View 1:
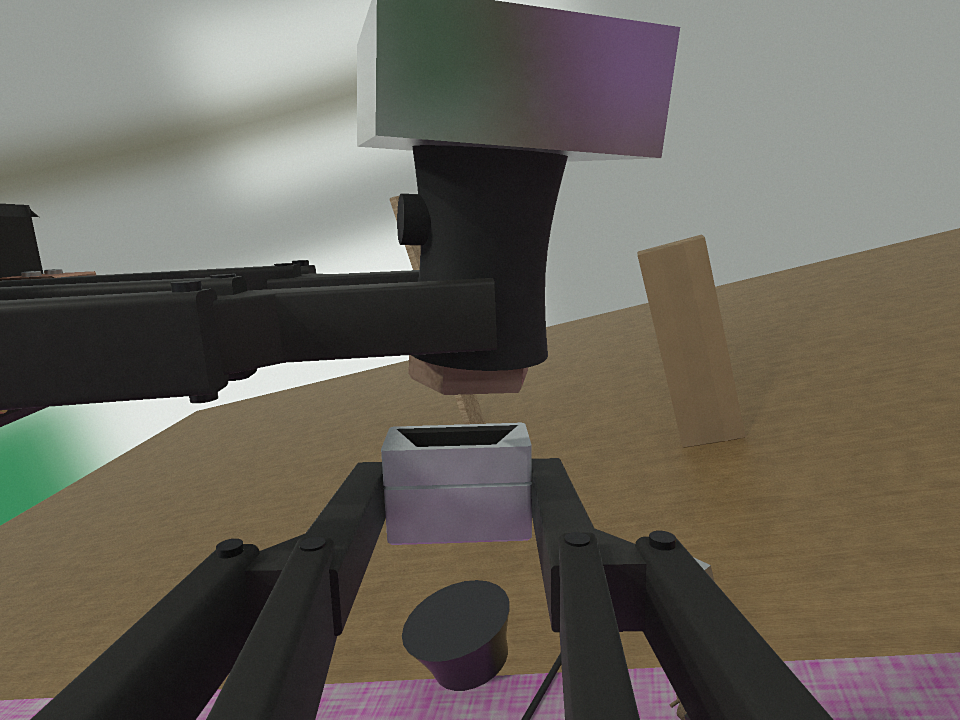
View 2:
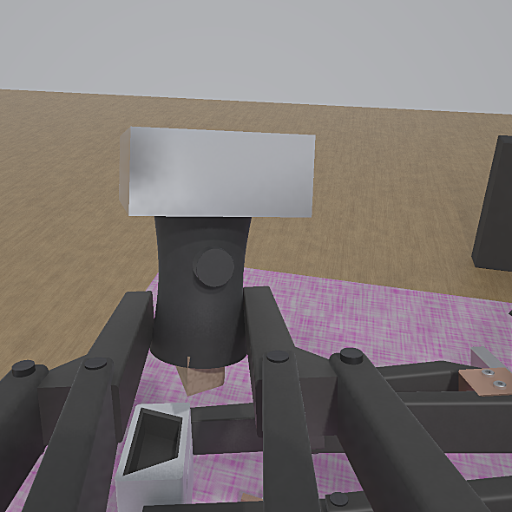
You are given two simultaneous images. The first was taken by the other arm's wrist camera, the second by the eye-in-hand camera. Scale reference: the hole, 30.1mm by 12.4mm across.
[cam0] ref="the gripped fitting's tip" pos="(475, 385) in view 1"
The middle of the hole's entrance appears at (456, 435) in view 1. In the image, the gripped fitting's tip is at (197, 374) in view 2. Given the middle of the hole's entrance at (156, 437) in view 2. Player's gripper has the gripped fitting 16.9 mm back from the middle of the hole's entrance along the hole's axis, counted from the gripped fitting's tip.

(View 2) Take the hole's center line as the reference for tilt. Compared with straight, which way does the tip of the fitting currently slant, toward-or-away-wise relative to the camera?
Toward the camera

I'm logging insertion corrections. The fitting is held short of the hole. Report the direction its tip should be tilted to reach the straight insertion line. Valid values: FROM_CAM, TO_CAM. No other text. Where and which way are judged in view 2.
FROM_CAM

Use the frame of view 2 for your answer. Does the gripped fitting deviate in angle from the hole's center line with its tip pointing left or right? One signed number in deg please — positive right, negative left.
-4.9

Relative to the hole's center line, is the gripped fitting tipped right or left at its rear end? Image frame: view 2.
Right

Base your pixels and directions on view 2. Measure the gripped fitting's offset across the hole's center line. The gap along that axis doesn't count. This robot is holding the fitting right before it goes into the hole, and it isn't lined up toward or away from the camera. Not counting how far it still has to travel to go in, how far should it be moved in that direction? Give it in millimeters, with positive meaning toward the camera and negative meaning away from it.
+4 mm

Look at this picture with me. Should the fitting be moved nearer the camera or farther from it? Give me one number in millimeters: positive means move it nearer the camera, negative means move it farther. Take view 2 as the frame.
+4 mm

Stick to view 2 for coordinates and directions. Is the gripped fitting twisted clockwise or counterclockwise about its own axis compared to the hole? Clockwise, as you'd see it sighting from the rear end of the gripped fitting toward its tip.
Counterclockwise

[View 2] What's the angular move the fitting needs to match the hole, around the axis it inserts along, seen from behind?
13.7 degrees clockwise
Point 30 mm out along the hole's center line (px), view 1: (452, 321)
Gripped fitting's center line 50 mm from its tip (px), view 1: (490, 157)
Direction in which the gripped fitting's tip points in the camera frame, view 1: [-0.06, 0.95, 0.29]
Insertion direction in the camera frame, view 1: [0.03, 0.98, 0.22]
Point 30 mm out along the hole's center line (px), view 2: (150, 343)
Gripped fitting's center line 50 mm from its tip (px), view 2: (202, 210)
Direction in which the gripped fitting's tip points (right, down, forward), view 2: [-0.03, 1.00, 0.07]
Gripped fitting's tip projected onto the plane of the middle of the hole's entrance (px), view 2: (200, 425)
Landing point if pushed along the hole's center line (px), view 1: (477, 453)

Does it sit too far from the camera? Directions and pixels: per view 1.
No.

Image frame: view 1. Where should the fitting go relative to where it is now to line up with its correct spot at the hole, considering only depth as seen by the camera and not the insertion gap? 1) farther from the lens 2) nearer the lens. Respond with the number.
1
